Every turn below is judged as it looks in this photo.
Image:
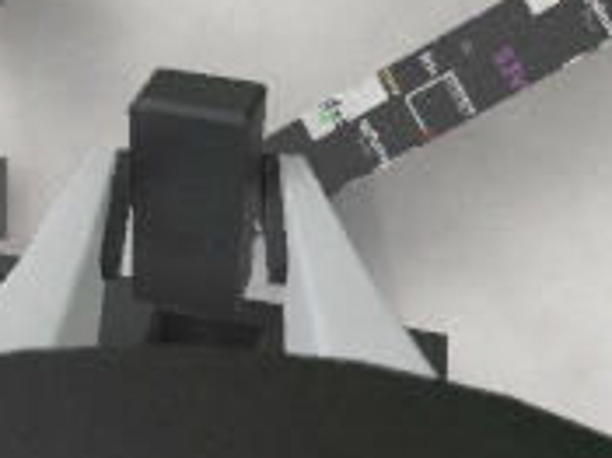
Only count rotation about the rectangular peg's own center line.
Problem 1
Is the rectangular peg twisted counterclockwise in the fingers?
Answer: No
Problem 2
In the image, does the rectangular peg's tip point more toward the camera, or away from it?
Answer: Away
